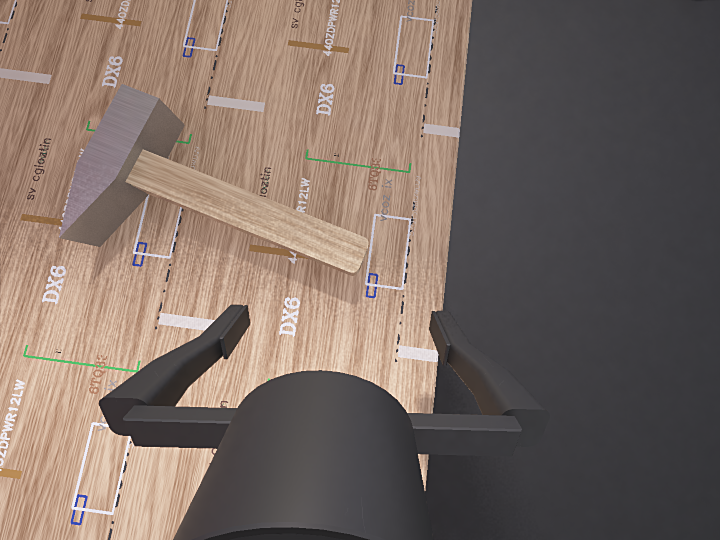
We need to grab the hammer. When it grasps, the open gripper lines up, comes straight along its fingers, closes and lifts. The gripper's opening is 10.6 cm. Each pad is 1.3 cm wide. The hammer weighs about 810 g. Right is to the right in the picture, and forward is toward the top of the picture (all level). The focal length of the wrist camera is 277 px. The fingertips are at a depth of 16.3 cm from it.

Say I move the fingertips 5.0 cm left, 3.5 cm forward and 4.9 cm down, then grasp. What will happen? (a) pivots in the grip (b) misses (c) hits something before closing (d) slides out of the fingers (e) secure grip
c
